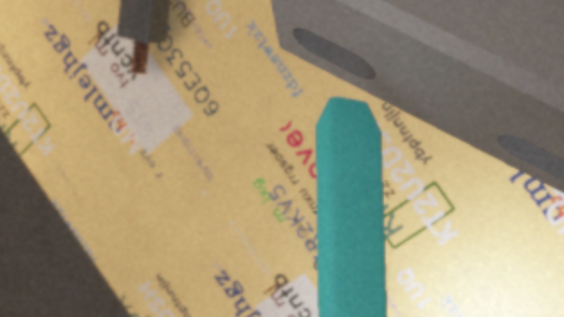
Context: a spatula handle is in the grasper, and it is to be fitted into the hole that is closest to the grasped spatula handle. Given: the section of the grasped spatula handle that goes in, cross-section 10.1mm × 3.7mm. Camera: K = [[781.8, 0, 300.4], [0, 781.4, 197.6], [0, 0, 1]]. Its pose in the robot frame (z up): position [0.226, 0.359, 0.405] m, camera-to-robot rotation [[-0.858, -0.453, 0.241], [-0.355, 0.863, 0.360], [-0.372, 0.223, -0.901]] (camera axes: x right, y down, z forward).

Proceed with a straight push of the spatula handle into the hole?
Not yet. Swing the spatula handle's back end 30° to the left and 5° away from the viewer, pivoting on its leading end. Roll it 32° anticlockwise, as seen from its back end. Move the spatula handle 5 mm to the left and 2 mm away from the viewer. Then slide it straight in.
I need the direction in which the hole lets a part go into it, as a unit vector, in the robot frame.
[0.00, -0.84, -0.55]
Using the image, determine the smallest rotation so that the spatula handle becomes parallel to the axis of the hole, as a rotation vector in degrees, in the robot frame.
[4, 17, -25]
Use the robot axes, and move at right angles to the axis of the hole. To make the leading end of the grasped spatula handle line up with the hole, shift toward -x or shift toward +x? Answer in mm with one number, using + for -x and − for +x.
-5
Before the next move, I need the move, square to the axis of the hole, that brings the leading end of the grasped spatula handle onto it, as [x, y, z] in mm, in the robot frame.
[5.4, 0.0, 0.0]
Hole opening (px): [333, 53]
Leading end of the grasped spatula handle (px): [348, 101]
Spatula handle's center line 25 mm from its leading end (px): [352, 281]
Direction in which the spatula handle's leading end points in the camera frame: [-0.01, -0.97, 0.23]
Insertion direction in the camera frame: [0.50, -0.84, 0.19]
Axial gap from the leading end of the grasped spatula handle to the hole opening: 5 mm
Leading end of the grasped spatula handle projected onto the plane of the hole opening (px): [367, 69]
